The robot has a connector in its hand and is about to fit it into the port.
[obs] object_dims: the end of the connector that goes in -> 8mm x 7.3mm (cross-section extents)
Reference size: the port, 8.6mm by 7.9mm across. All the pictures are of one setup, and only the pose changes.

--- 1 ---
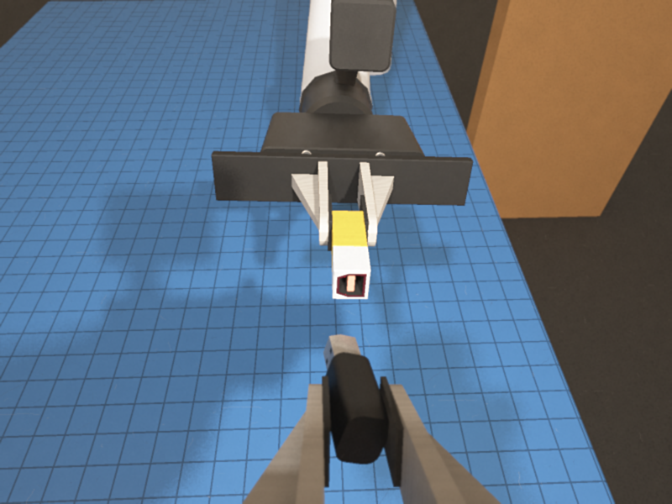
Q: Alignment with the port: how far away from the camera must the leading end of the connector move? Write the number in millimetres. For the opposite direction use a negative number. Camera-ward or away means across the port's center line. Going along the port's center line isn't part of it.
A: 1.8

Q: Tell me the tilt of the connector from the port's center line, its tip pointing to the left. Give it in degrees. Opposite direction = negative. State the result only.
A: 8

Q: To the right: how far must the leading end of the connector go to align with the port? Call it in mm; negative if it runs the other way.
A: 4.8
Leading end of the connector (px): (338, 346)
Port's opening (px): (351, 285)
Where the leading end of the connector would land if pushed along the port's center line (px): (336, 282)

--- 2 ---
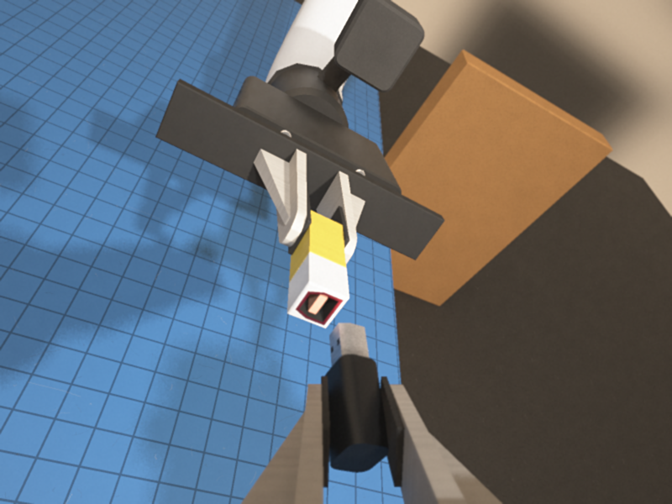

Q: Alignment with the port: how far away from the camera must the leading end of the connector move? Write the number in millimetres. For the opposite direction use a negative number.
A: -8.9

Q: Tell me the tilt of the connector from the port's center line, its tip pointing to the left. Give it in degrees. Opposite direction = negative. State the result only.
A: 2

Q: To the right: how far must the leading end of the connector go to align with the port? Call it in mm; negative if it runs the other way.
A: -7.1
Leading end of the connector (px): (345, 331)
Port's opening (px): (317, 306)
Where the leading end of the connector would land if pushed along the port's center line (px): (345, 329)

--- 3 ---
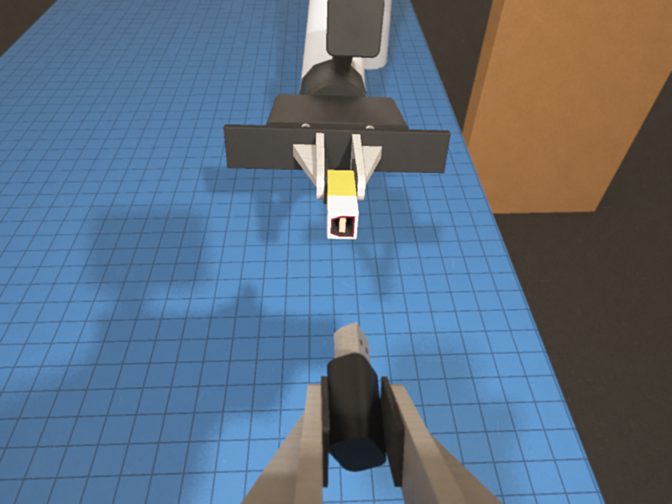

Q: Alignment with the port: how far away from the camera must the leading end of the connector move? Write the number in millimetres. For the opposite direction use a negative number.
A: 9.1

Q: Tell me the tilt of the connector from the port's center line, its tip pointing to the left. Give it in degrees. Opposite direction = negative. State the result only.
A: 0
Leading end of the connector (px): (350, 334)
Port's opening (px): (342, 226)
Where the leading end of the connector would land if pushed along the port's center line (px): (342, 206)

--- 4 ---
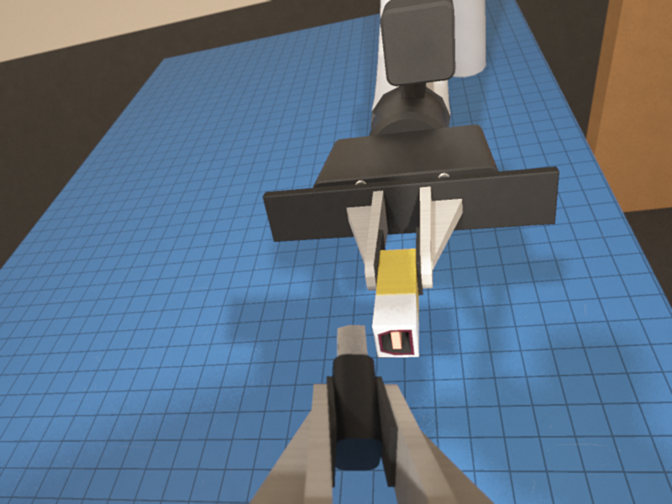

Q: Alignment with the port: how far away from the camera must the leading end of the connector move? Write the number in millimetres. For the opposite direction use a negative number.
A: 3.2

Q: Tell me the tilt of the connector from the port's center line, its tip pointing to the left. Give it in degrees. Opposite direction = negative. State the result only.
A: 9

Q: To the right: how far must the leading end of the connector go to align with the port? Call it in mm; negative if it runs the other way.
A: 12.7
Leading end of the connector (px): (350, 334)
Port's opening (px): (396, 342)
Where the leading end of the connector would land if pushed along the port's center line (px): (351, 329)

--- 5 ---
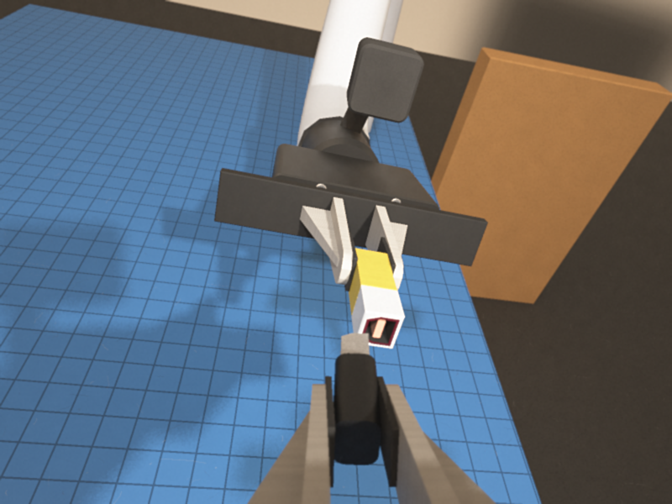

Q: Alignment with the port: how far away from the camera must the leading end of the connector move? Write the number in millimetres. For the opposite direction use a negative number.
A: 1.9

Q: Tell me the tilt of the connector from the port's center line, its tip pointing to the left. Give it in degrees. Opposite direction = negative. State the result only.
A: -3

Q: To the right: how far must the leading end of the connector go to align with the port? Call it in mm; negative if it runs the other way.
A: 7.7
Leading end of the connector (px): (354, 344)
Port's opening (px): (379, 330)
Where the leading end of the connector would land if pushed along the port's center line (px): (352, 329)

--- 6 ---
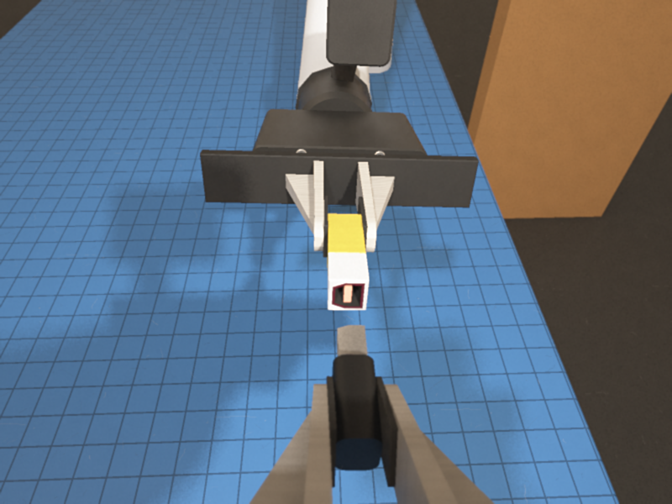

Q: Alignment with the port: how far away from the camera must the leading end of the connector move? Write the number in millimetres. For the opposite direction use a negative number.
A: 0.0

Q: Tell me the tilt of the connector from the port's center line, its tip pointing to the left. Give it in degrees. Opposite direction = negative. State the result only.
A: 0

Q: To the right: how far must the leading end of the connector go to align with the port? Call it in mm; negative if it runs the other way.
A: 0.0
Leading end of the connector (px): (350, 334)
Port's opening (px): (347, 295)
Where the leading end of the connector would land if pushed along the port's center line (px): (347, 295)

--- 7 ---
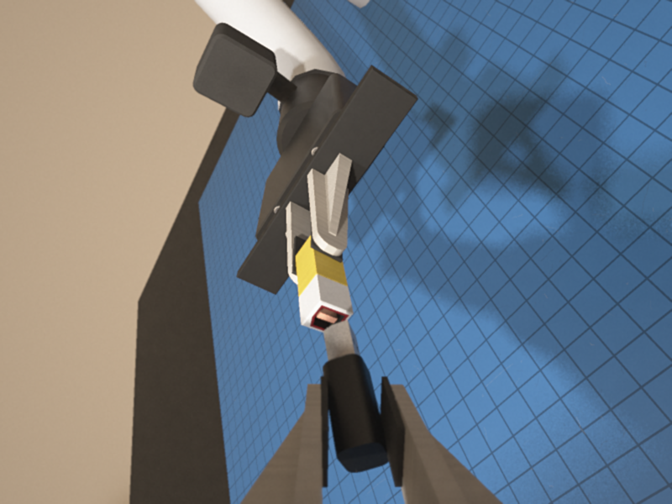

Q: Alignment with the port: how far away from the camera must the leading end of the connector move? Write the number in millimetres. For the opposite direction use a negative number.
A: 13.1

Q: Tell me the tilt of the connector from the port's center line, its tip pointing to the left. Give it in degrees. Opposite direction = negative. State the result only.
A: 1

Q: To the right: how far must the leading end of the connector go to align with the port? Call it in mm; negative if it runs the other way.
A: -2.8
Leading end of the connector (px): (339, 331)
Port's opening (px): (327, 319)
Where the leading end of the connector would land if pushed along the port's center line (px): (331, 288)

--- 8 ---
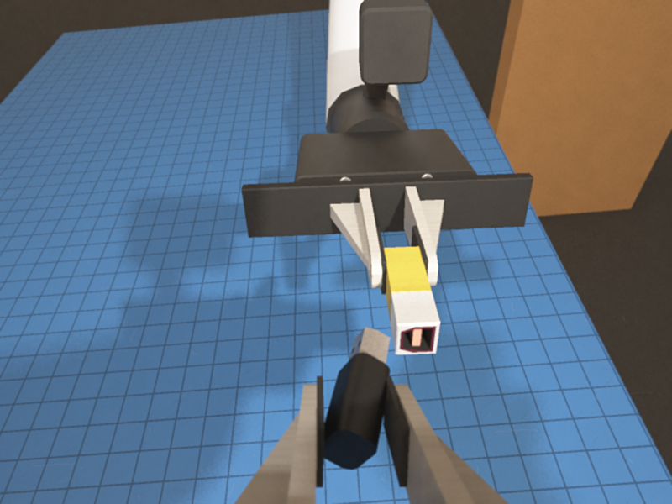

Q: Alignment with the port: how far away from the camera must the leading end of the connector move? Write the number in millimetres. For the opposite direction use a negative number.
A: 4.3

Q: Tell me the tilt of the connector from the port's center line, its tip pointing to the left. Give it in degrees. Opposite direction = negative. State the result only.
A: -13

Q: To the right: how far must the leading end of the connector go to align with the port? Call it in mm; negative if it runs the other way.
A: 12.5
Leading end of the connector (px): (371, 338)
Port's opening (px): (417, 339)
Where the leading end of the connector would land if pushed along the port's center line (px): (370, 335)
